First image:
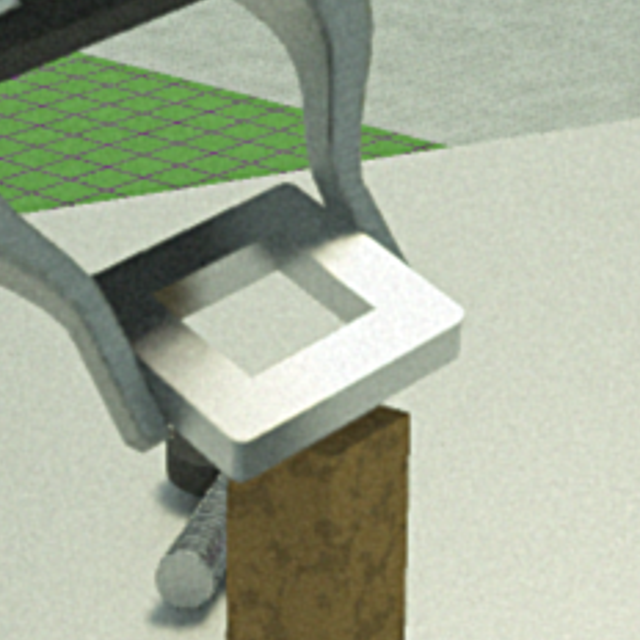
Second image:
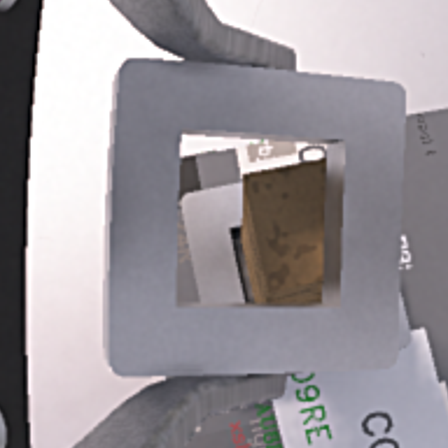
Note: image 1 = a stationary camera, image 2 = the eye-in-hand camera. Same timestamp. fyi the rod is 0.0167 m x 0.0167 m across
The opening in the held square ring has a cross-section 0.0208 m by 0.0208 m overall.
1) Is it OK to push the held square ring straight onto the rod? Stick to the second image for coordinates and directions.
Not yet. Swing the held square ring's top 15 degrees left and 10 degrees up in the image, pivoting on its leading end. Roll it 12 degrees counterclockwise, as seen from its top. Move the held square ring 9.0 mm right and 2.4 mm up in the image. Then slide it straight on.
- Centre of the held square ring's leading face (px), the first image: (265, 343)
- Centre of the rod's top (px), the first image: (320, 418)
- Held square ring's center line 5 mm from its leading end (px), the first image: (265, 313)
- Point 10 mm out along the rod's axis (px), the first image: (321, 345)
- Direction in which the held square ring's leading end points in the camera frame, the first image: [-0.09, 0.88, 0.47]
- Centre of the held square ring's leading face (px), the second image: (247, 221)
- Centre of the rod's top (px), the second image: (314, 220)
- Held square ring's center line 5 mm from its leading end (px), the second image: (258, 220)
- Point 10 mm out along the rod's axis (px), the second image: (320, 204)
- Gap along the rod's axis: 7.9 mm
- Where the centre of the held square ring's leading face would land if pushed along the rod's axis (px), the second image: (247, 233)
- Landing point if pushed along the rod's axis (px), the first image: (264, 400)
